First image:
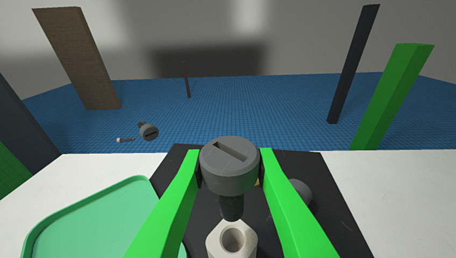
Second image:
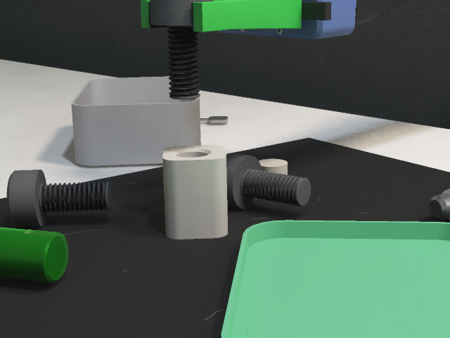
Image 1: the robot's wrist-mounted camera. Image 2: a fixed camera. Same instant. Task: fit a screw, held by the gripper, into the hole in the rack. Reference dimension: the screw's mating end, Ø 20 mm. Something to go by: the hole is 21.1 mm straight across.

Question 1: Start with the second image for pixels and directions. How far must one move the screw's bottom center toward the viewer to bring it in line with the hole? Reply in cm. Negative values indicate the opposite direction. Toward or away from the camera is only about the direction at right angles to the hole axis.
-0.3
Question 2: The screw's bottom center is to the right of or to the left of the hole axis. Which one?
Left
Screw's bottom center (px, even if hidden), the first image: [231, 210]
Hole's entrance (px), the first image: [232, 238]
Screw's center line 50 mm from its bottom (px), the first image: [229, 167]
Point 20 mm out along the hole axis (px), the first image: [232, 226]
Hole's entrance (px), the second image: [191, 152]
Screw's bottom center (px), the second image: [184, 96]
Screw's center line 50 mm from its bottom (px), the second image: [181, 15]
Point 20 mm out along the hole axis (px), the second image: [190, 122]
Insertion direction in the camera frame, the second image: [0.02, 0.97, 0.26]
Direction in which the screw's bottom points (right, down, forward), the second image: [0.02, 0.97, 0.26]
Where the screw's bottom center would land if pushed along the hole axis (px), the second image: [186, 153]
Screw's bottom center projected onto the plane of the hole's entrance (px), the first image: [232, 233]
